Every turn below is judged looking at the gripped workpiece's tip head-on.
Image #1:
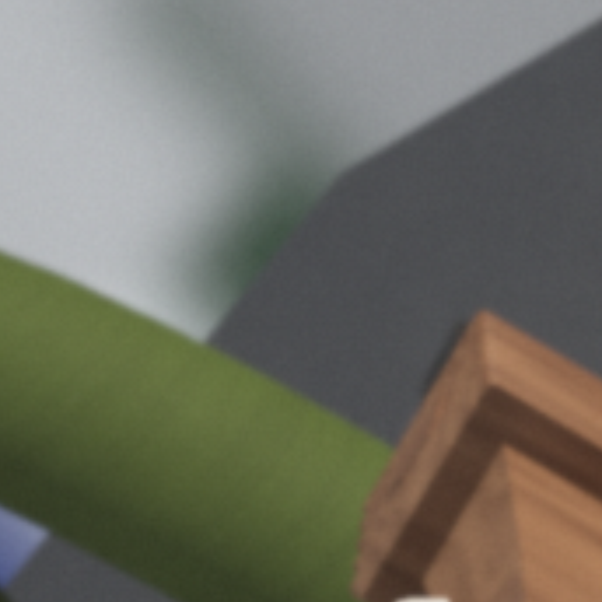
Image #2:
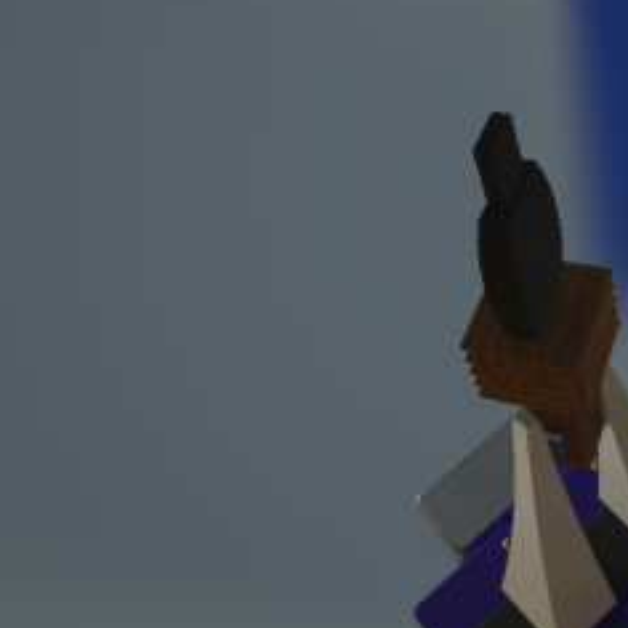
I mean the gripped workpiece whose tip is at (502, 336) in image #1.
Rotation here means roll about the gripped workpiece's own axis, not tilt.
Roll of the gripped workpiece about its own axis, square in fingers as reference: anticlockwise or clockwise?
anticlockwise
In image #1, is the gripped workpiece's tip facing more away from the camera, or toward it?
away
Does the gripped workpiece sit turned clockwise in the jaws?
no
